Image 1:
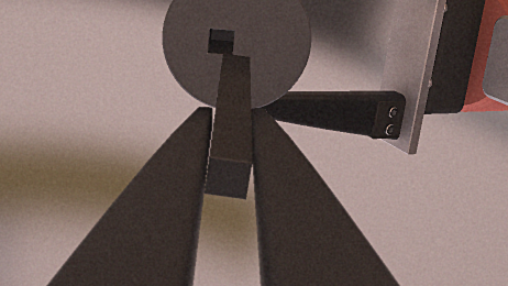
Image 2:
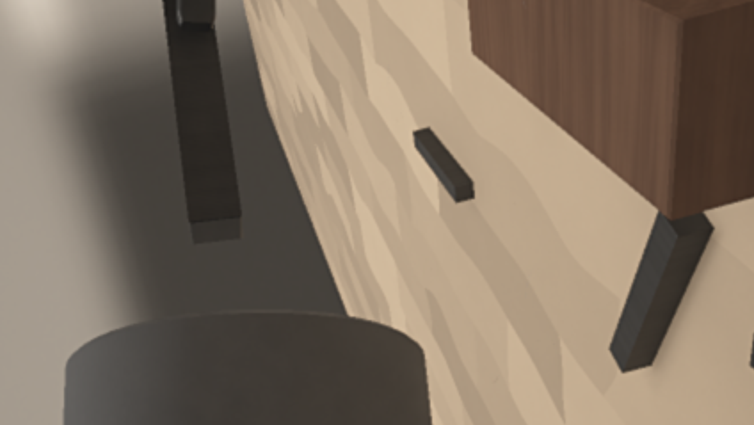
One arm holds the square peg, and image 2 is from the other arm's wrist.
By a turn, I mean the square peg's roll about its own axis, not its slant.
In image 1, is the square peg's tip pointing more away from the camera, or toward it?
away
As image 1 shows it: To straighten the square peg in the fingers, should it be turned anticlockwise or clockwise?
anticlockwise
